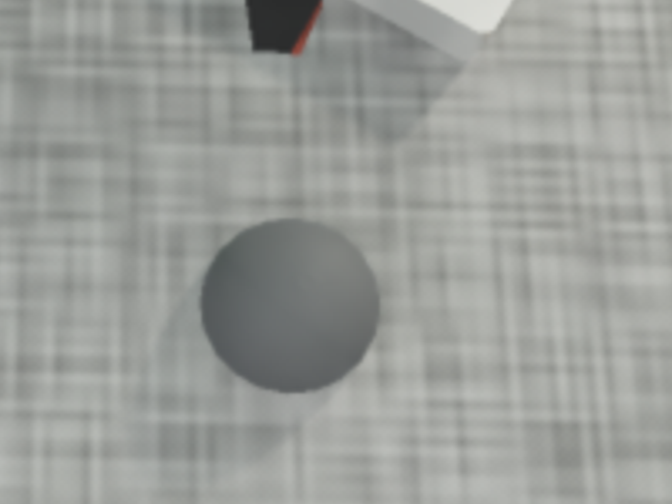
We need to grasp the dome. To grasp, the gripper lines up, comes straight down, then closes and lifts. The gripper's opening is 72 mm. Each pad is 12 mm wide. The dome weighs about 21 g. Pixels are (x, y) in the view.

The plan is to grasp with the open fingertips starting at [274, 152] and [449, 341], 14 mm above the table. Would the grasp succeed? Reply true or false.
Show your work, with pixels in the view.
Way in: clear.
The fingers overlap it by 5 mm from their tips.
They meet a corner or a slope.
That's too steep for friction to hold.
Answer: false
